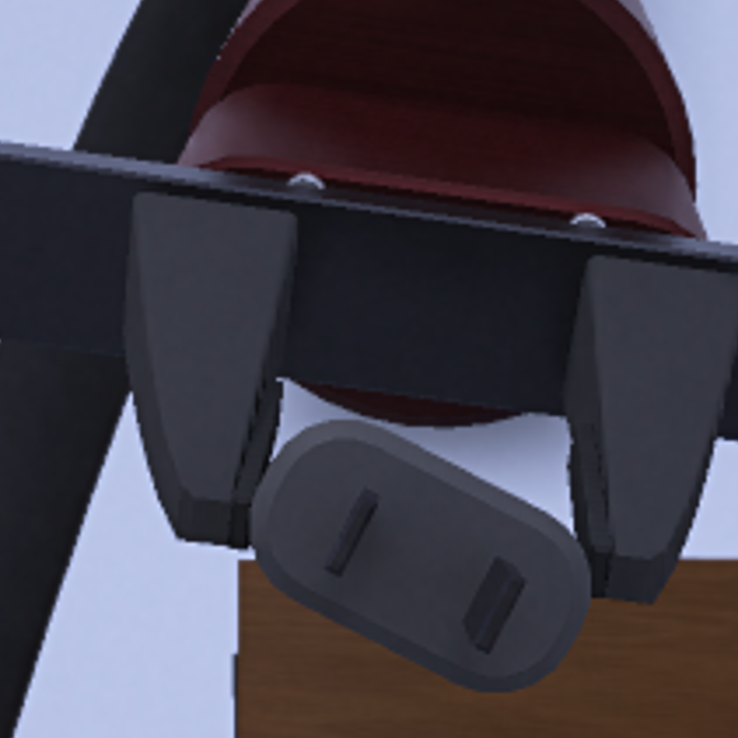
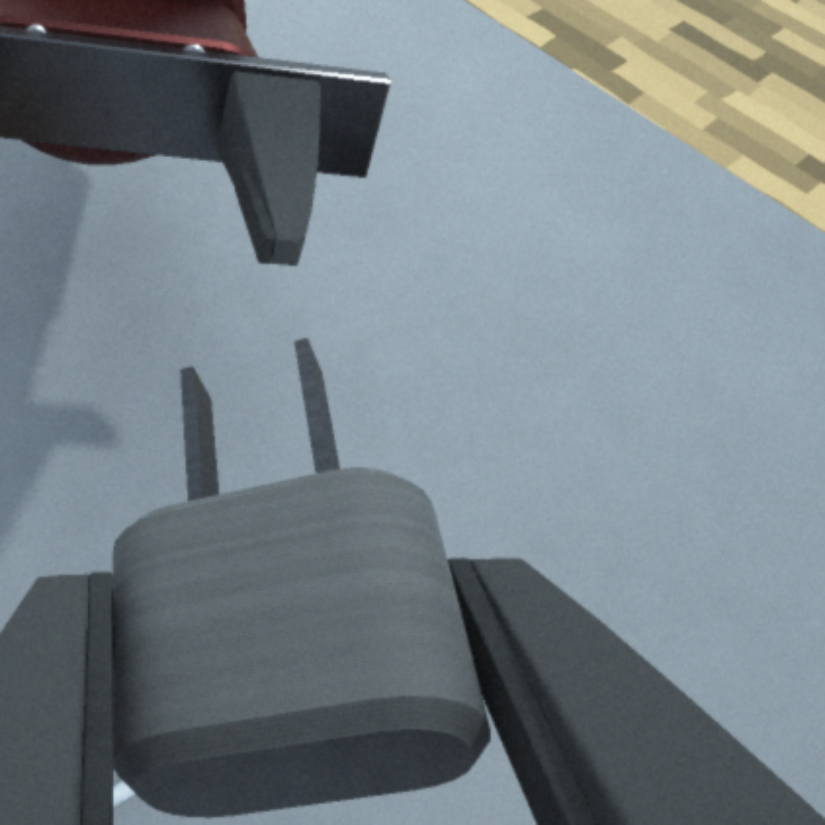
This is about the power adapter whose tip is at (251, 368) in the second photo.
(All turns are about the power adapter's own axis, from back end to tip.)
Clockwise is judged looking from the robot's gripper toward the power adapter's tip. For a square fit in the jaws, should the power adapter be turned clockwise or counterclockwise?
clockwise

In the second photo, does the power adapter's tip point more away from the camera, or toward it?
away
